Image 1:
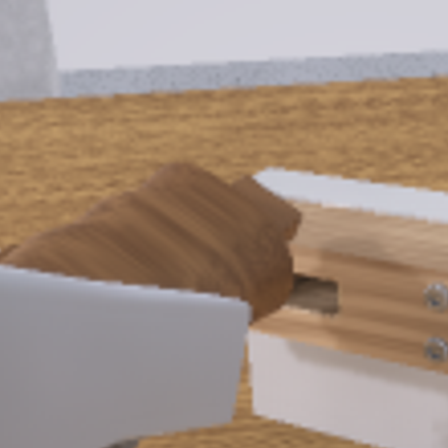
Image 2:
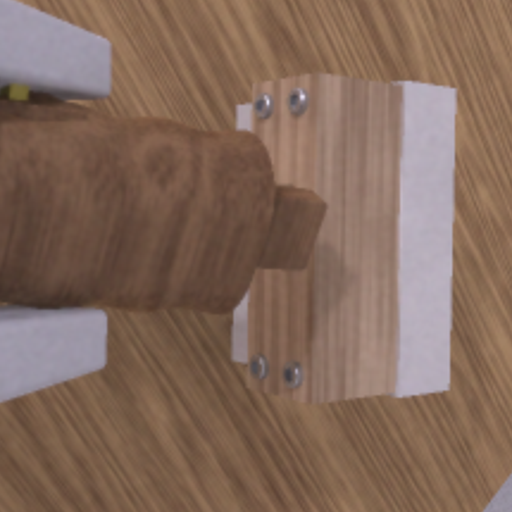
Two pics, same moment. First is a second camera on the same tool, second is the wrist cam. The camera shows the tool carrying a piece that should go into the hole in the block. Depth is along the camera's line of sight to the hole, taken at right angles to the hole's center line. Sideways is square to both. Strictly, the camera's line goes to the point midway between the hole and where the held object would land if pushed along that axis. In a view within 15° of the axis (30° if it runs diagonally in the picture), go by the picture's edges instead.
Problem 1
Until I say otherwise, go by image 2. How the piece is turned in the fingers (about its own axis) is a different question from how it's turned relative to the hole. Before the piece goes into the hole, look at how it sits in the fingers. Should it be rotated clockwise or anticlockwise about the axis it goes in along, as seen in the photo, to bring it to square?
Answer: It should be rotated anticlockwise.

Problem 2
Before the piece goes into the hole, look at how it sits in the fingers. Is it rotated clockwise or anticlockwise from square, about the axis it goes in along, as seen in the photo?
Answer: It's rotated clockwise from square.

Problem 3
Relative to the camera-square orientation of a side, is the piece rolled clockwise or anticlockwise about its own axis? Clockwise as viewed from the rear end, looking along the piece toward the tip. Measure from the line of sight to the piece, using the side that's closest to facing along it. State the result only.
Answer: clockwise

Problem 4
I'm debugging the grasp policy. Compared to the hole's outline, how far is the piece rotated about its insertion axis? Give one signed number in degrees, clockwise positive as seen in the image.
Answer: 26.0°

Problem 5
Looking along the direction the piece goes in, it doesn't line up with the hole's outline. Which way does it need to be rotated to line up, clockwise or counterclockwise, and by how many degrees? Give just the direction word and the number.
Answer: counterclockwise 26.0

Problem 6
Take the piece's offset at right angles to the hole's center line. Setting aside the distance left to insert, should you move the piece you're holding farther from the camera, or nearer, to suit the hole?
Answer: Farther

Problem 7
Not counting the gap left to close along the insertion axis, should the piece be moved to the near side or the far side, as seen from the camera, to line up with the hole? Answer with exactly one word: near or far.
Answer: far

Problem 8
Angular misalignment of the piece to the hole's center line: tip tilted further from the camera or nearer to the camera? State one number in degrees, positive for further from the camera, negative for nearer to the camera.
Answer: -4.0

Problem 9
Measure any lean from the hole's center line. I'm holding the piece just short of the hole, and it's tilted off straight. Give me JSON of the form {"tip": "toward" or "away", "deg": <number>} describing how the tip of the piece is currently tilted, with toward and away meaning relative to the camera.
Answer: {"tip": "toward", "deg": 4.0}

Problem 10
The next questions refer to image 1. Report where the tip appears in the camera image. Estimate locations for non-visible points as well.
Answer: (271, 206)

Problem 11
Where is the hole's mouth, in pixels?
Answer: (304, 293)

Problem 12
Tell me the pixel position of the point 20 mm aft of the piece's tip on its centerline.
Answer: (207, 248)

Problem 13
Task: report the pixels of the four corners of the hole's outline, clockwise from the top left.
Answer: (270, 270), (336, 282), (338, 317), (273, 304)

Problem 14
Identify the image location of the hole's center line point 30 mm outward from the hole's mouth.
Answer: (227, 355)

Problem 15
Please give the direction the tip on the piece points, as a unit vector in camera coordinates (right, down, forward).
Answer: [0.49, -0.50, 0.72]

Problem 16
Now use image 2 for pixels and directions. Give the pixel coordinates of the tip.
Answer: (308, 230)

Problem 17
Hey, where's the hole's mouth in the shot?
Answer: (282, 225)

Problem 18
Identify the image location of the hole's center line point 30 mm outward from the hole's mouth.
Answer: (159, 223)

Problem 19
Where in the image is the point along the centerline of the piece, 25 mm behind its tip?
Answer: (189, 219)

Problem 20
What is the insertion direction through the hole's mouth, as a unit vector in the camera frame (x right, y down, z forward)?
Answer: [0.77, 0.00, 0.64]

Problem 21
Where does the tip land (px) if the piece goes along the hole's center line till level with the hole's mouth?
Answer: (356, 231)

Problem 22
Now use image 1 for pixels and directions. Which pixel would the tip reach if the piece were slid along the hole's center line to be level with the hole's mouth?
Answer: (301, 187)

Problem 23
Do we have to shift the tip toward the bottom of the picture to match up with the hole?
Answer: yes

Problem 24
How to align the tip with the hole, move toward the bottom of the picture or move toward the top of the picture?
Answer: down
